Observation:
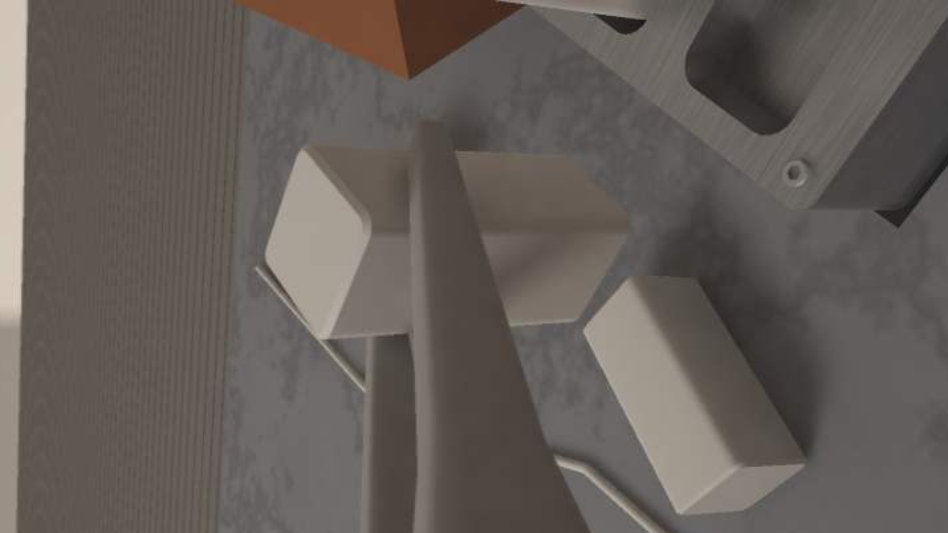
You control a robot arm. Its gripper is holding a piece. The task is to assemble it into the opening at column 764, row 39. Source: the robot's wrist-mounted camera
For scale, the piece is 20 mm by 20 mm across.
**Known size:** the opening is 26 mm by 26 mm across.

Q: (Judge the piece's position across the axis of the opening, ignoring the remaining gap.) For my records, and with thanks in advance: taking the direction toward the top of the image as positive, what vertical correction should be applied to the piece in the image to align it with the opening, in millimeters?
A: +33.0 mm

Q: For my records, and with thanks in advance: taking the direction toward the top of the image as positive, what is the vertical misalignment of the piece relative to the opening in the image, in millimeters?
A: -33.0 mm
